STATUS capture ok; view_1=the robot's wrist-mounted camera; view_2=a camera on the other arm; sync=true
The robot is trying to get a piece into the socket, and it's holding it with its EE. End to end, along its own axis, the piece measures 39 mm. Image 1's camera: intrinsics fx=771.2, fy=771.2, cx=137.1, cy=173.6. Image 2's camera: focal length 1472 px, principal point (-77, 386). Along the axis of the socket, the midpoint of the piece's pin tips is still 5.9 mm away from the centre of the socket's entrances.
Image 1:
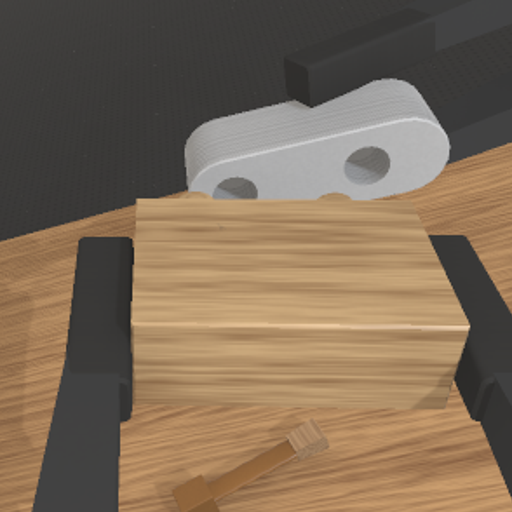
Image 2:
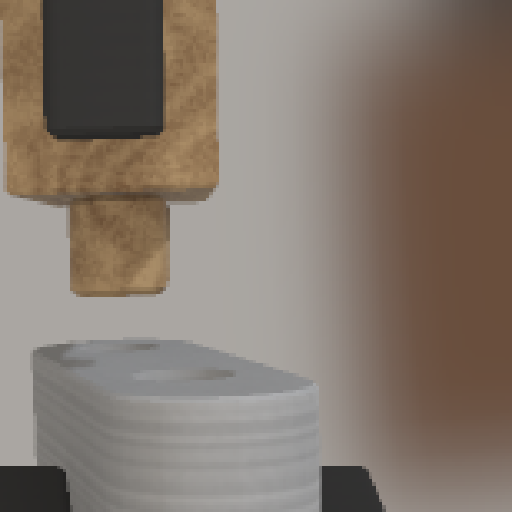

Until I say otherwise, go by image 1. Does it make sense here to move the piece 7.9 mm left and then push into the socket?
No. That move goes the wrong way. Twist the piece 15° counterclockwise, as seen from its rear end. Shift the piece 7.9 mm right. Then push it straight in.
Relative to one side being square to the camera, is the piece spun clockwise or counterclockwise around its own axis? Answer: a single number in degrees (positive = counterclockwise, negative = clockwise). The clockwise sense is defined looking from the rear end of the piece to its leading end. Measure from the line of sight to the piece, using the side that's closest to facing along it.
-13
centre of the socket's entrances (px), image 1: (300, 181)
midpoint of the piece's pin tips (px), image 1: (263, 208)
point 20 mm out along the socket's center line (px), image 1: (321, 247)
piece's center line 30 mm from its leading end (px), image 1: (285, 323)
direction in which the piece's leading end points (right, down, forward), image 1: [0.03, -0.54, 0.84]
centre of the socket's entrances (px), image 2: (146, 359)
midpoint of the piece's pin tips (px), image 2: (124, 290)
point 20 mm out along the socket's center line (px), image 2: (139, 137)
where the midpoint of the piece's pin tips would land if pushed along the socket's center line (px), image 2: (126, 351)
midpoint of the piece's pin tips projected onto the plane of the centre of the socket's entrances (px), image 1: (259, 190)
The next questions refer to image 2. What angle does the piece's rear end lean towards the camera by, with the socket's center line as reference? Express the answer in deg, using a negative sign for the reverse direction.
-1
